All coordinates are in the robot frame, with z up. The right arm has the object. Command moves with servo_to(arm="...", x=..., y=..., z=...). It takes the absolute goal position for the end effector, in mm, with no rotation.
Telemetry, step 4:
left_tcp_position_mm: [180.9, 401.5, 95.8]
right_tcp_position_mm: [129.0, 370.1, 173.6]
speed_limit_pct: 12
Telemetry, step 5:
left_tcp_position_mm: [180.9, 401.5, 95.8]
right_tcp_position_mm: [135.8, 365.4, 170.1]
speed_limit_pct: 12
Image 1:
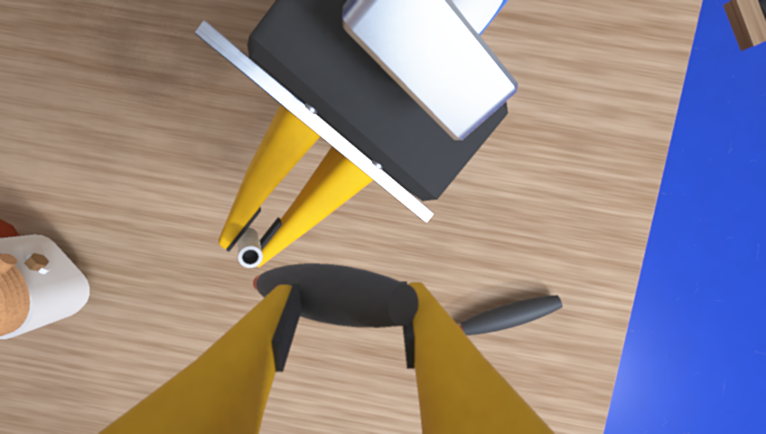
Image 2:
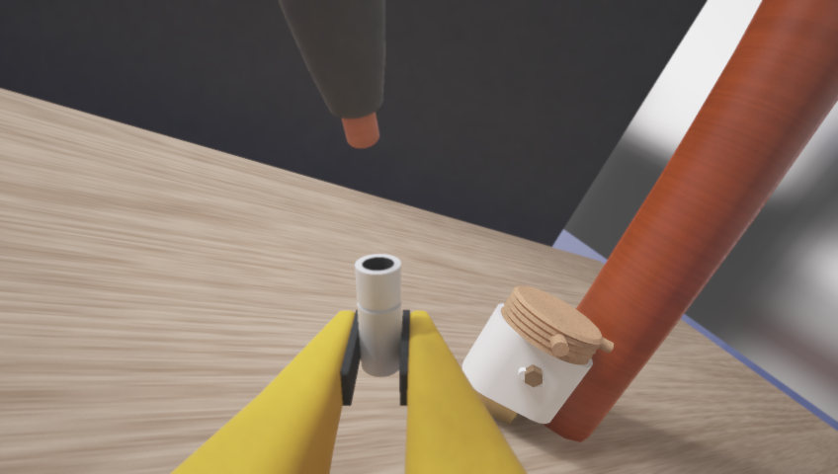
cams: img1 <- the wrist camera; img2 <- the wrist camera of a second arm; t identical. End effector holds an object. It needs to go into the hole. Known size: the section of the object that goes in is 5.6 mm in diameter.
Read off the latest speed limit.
12%
